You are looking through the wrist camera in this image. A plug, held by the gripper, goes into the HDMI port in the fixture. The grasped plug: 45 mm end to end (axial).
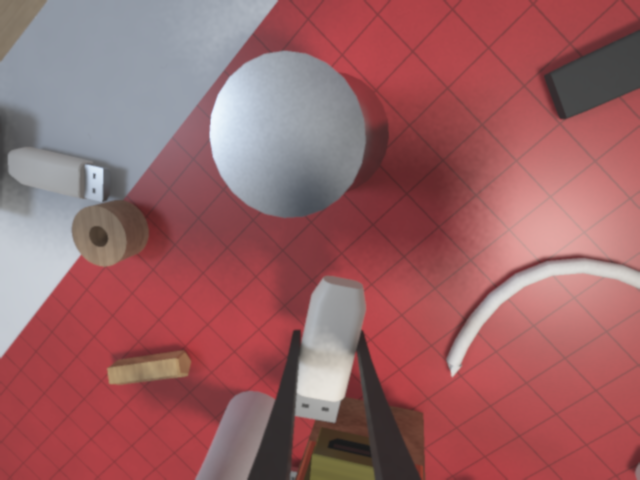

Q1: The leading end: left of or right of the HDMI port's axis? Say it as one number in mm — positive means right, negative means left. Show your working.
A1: Leading end at [312, 414], HDMI port at [352, 447]
Gap along the axis ≈ 7.1 mm
Pushed straight in, it lands at [311, 433]
Its miss has a component of 42.1 px left
Scale that way ≈ 3.22 px/mm
Offset = 42.1 / 3.22 = 13.1 mm
=> -13.1
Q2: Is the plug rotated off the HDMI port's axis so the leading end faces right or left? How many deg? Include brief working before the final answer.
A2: Leading end at [312, 414]
30 mm back along its center line: [332, 328]
If it were straight, that would be at [319, 327]
The difference has a component of 12.8 px right
At about 3.4 px/mm, that's 12.8 / 3.4 = 3.8 mm
Its back end leans asin(3.8 / 30) = 7° that way, so its leading end points left
=> left, 7°
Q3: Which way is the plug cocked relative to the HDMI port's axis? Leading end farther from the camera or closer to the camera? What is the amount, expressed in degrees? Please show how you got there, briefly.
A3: If it were straight, the plug would be seen about 52° from end-on
It's seen about 54° from end-on
Its back end leans 54 - 52 = 2° farther from the camera, so its leading end points closer to the camera
=> closer, 2°
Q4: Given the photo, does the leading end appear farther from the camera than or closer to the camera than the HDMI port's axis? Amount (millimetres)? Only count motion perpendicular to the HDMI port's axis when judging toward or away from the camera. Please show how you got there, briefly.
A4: Leading end at [312, 414], HDMI port at [352, 447]
Gap along the axis ≈ 7.1 mm
Pushed straight in, it lands at [311, 433]
Its miss has a component of 8.2 px farther from the camera
Scale that way ≈ 2.32 px/mm
Offset = 8.2 / 2.32 = 3.5 mm
=> farther, 3.5 mm
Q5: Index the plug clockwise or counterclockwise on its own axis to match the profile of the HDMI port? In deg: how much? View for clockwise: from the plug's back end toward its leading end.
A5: clockwise, 12°
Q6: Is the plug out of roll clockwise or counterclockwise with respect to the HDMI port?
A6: counterclockwise
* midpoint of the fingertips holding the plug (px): [328, 334]
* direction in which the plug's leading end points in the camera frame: [-0.20, 0.95, 0.24]
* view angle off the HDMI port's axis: 49°
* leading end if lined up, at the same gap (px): [354, 427]
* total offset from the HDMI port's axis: 13.5 mm
